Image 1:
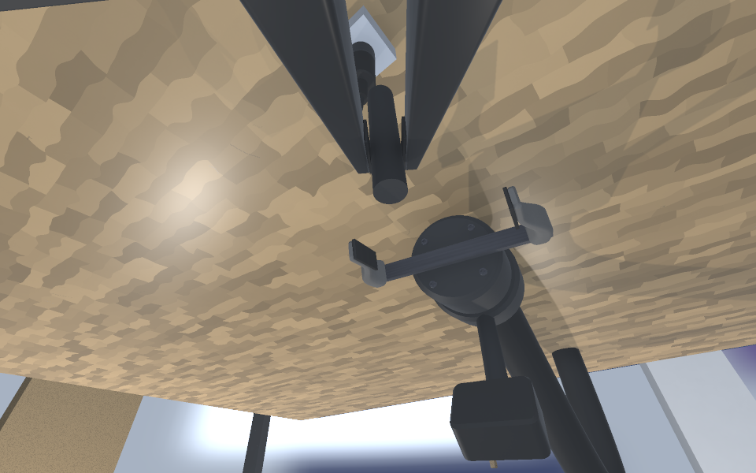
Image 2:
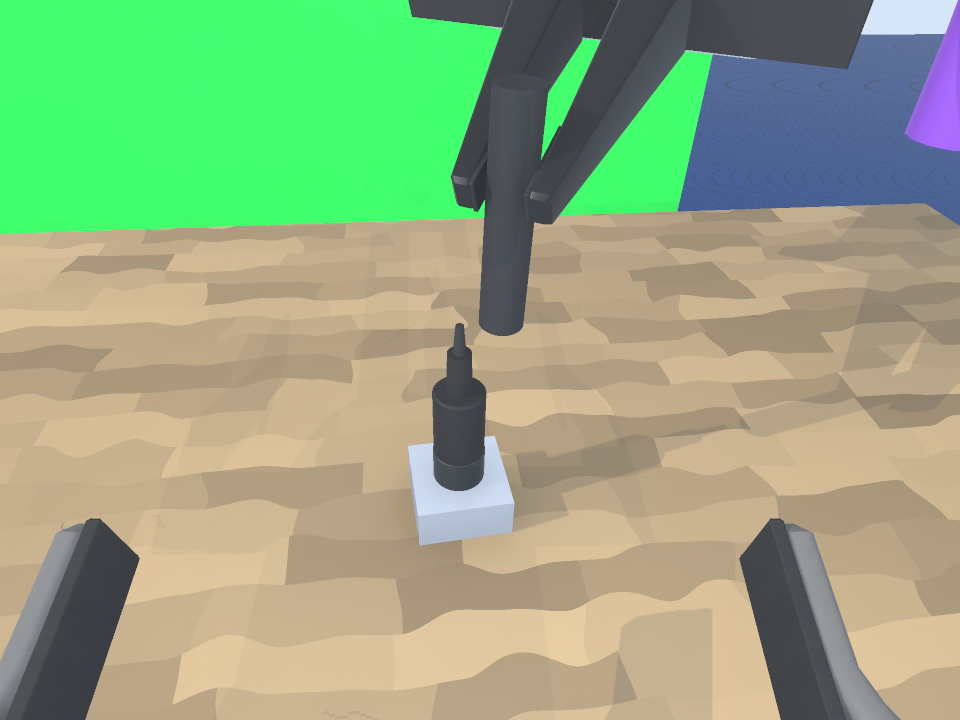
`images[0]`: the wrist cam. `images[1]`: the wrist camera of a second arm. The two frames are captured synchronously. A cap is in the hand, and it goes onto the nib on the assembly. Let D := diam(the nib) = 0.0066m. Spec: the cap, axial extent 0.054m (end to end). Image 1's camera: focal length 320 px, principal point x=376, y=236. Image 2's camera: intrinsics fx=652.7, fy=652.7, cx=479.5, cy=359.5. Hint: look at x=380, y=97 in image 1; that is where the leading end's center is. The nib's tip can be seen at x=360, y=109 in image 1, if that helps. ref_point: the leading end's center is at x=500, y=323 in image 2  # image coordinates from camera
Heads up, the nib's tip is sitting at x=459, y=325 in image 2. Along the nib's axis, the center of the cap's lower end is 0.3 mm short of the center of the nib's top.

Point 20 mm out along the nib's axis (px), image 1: x=360, y=138
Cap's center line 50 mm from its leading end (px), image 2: x=518, y=102
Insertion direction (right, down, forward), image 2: [-0.02, 0.79, 0.61]
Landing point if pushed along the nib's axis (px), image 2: x=500, y=324
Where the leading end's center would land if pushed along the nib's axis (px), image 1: x=380, y=96
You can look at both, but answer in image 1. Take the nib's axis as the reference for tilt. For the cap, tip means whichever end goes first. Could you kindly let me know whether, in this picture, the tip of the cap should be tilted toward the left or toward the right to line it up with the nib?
The tip should be tilted toward the right.
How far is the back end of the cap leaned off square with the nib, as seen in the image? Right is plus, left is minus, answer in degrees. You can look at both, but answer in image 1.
1.5°
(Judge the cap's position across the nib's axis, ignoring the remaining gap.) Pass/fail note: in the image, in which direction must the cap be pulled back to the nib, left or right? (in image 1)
Left
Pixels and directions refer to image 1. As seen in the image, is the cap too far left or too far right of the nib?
Too far right
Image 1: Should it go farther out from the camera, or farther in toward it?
Farther out from the camera, 5.2 mm.
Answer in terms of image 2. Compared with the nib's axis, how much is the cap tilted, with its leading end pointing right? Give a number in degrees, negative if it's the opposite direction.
-1.3
